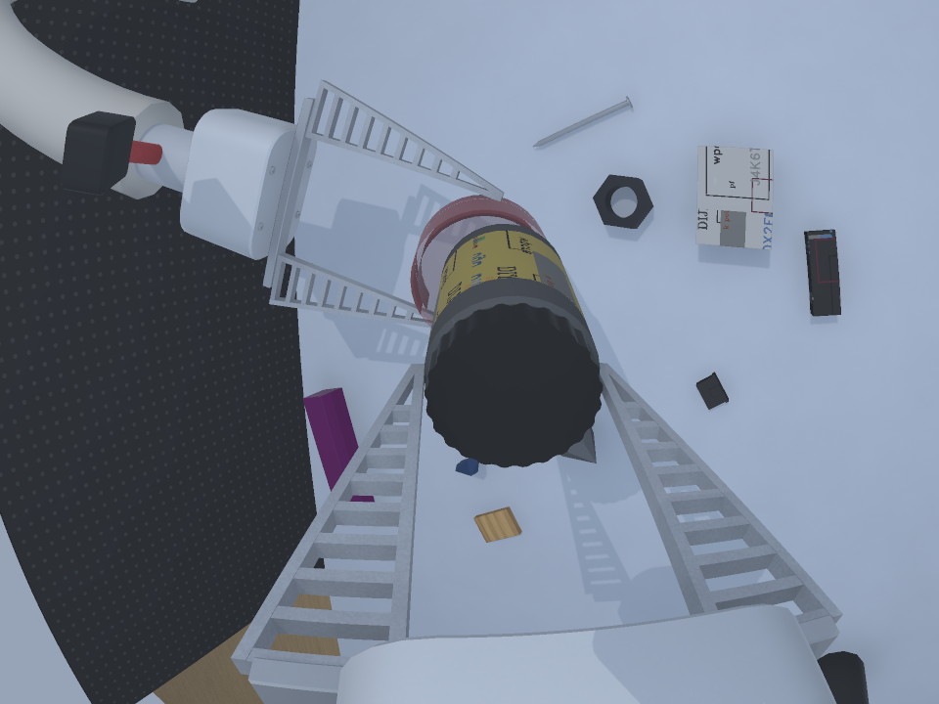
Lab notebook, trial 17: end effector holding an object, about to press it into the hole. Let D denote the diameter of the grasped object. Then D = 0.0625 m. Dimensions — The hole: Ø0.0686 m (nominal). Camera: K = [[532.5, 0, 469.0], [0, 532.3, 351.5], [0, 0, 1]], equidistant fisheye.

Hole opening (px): (484, 282)
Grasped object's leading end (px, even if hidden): (503, 282)
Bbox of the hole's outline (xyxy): [417, 217, 551, 342]
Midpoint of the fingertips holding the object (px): (510, 368)
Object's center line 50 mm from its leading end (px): (507, 325)
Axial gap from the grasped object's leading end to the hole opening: 1.2 mm
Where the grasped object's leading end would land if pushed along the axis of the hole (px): (503, 281)
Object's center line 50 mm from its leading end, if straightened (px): (511, 323)
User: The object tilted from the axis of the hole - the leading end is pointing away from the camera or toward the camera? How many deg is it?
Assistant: Toward, 1°
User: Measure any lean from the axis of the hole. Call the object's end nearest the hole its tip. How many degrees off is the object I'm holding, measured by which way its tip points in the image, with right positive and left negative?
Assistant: 2°
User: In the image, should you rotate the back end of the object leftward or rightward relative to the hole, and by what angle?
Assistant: Rightward, 2°
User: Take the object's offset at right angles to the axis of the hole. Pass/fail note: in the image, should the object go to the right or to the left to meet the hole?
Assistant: To the left
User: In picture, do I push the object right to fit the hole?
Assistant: No
